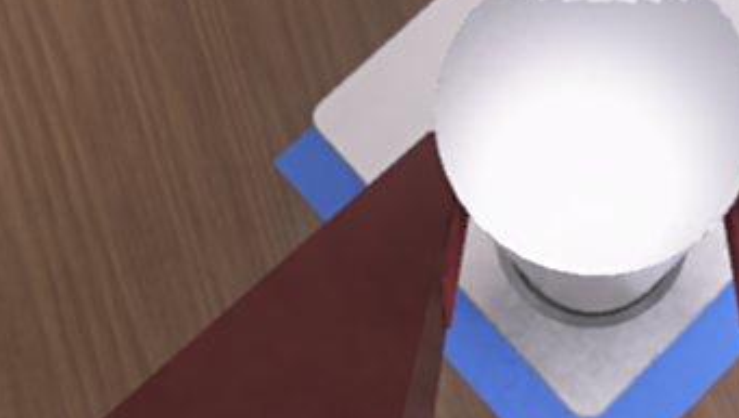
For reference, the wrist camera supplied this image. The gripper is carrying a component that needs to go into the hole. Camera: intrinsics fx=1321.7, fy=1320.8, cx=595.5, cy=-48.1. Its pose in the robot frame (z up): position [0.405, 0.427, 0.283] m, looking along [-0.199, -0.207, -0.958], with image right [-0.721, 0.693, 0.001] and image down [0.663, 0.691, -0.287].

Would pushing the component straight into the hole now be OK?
Yes. It's lined up and straight, so push it straight in.
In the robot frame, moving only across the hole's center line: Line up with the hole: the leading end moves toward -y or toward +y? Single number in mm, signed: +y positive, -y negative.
-1.3
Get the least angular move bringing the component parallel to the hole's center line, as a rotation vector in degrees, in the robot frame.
[0, 0, 0]
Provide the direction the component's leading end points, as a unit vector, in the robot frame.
[0.00, 0.00, -1.00]
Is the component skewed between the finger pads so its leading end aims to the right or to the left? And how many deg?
0°
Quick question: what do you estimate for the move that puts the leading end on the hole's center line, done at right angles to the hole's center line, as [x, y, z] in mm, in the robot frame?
[-0.6, -1.3, 0.0]
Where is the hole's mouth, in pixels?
(591, 226)
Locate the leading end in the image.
(594, 230)
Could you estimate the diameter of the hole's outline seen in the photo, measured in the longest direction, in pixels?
177 px
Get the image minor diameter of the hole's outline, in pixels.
173 px
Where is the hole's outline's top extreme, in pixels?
(592, 139)
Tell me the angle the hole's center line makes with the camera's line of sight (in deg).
5°
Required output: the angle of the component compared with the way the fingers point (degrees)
37°
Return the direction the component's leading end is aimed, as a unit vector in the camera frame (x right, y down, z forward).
[0.00, 0.29, 0.96]
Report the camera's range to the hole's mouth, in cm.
24.6 cm
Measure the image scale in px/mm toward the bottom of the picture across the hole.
5.6
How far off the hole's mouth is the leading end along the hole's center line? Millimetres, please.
Unclear when looking along the axis: roughly 3 to 29 mm. A side view would help.
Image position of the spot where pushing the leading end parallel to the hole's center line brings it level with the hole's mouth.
(594, 234)
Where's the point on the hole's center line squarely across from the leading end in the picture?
(591, 222)
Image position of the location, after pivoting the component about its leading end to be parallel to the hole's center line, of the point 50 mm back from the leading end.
(594, 199)
